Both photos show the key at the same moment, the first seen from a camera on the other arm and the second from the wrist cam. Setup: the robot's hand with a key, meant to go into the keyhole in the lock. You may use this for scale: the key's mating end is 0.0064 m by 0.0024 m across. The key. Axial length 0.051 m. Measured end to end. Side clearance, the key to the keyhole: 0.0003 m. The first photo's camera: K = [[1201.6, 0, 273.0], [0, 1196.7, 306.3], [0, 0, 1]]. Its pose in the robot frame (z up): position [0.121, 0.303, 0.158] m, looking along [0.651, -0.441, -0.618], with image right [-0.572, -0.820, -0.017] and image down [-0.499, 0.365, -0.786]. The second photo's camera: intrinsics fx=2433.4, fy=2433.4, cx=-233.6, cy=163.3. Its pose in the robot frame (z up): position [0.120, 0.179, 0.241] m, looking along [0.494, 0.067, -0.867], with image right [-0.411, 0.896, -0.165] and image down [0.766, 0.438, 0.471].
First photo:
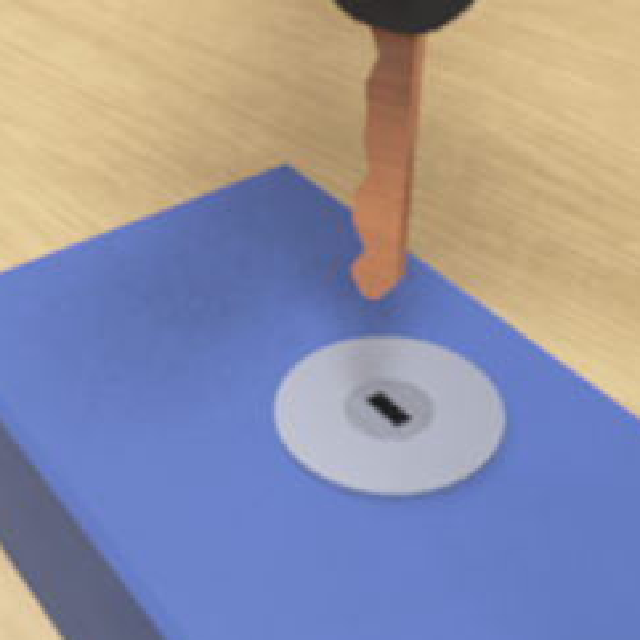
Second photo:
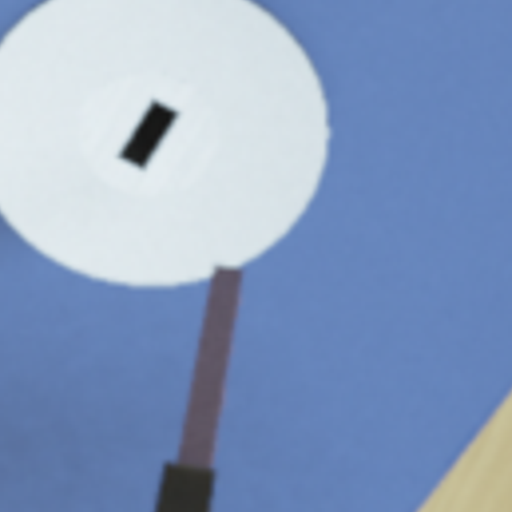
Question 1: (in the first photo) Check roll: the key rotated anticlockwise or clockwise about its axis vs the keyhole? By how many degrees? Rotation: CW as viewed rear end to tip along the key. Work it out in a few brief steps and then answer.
Across its tip, its midline runs from (367, 290) to (381, 295)
Matched to the keyhole, that would run from (369, 289) to (379, 296)
So it's rolled about 24° anticlockwise
Final answer: Anticlockwise, 24°
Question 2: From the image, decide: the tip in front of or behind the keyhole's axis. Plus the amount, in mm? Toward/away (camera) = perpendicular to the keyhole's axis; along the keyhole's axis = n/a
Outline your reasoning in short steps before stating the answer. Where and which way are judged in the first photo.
The first photo: tip at (374, 293), keyhole at (388, 409)
The second photo: tip at (227, 280), keyhole at (148, 134)
Let g be the gap along the axis, d the offset away from the first photo's camera, and s the offset to the right in the first photo
s ≈ -2.6 mm
In the first photo it looks 13.8 mm out along the axis: 0.73 g + 0.68 d + 0.01 s = 13.8
In the second photo it looks 7.0 mm across the axis (right is positive): -0.92 d - 0.4 s = 7.0
Solving: g = 25.0 mm, d = -6.5 mm
Final answer: In front, 6.5 mm
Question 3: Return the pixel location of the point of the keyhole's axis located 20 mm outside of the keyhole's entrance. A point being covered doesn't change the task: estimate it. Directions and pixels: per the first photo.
(395, 293)
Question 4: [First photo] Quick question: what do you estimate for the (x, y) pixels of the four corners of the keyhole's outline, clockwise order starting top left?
(363, 399), (381, 390), (413, 419), (396, 428)
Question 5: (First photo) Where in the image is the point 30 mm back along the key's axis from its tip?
(392, 55)
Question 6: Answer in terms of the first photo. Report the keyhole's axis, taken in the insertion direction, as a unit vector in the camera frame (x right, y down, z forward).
[0.02, 0.79, 0.62]
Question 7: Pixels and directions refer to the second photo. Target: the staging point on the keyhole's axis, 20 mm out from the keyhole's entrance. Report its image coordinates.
(141, 246)
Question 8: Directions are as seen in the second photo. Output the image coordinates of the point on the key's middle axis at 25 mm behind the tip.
(196, 460)
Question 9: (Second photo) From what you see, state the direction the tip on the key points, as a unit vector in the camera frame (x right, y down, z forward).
[0.25, -0.47, 0.85]
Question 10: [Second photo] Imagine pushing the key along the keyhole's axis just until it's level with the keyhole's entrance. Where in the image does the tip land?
(227, 137)
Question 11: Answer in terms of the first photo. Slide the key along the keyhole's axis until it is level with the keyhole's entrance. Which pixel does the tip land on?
(367, 441)
